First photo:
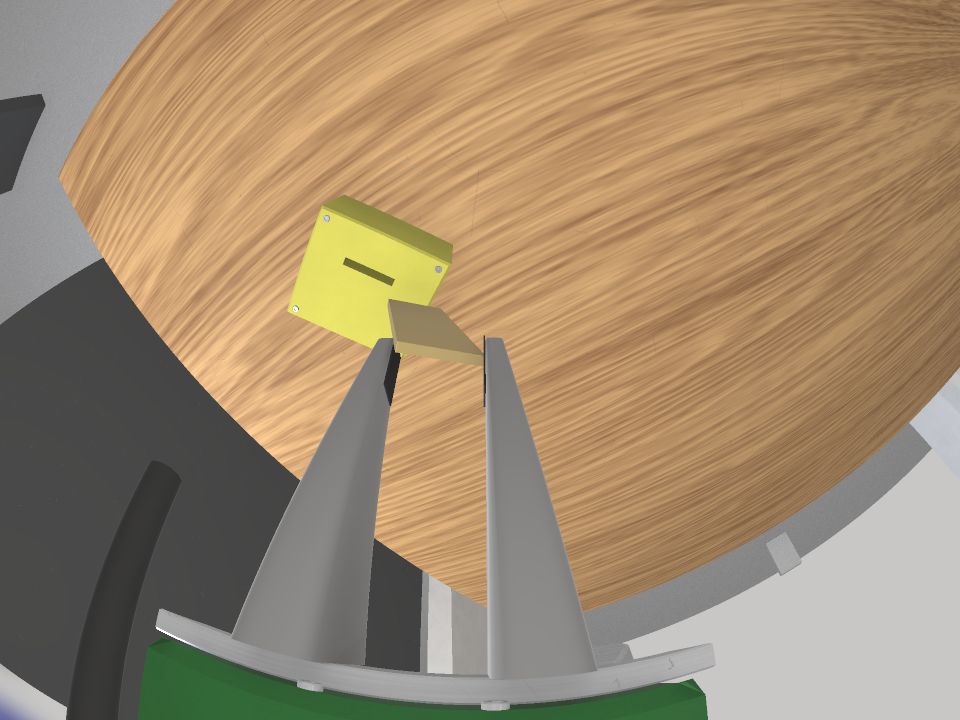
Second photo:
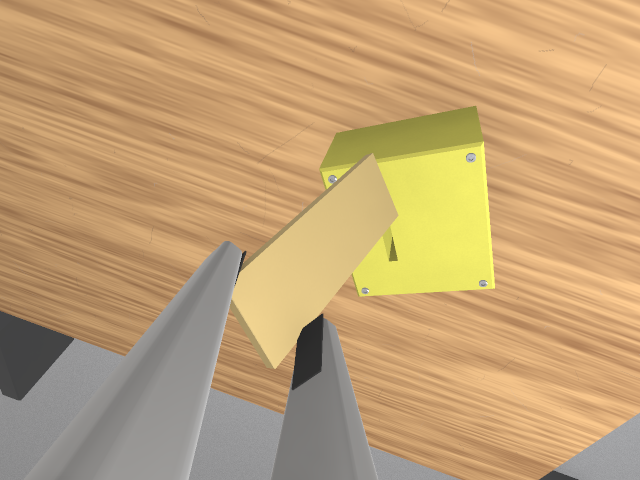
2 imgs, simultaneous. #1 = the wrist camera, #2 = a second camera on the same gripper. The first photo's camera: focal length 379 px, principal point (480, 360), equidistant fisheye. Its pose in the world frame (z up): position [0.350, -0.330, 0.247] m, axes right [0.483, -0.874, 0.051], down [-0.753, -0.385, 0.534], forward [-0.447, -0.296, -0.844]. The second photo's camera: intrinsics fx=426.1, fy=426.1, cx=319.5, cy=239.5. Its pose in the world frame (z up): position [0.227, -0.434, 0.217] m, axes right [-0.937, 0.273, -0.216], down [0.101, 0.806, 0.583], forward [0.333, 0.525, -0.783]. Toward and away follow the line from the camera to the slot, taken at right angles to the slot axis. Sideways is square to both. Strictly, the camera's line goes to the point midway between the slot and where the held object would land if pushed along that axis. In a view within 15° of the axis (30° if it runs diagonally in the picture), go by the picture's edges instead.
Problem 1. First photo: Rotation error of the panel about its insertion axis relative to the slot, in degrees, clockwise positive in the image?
-12
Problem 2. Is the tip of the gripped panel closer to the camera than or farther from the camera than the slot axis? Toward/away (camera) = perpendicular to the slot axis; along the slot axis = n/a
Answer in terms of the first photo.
farther
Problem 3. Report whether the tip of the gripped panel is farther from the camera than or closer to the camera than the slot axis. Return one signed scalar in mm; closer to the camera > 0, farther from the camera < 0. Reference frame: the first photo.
-5.5
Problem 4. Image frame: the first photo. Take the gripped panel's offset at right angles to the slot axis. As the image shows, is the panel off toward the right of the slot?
Yes
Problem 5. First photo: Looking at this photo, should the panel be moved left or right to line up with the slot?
It should be moved left.
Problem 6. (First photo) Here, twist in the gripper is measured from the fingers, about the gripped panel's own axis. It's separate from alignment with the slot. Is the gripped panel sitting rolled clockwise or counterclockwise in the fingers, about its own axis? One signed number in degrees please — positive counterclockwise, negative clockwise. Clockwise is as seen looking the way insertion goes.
-14
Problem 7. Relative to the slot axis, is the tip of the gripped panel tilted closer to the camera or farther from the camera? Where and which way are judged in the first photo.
farther
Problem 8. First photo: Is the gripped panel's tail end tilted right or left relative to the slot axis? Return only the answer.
right
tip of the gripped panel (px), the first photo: (414, 306)
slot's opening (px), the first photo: (368, 271)
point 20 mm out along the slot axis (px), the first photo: (360, 284)
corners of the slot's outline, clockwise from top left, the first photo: (345, 257), (395, 279), (391, 286), (342, 264)
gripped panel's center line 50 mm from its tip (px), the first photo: (425, 325)
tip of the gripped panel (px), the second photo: (382, 185)
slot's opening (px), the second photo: (387, 236)
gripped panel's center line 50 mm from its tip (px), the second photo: (324, 247)
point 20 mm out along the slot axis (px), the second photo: (383, 261)
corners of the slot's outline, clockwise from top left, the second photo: (376, 209), (386, 208), (398, 260), (388, 261)
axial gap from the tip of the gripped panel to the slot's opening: 7.8 mm
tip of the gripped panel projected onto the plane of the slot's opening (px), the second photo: (384, 177)
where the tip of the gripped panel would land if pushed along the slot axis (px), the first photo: (415, 301)
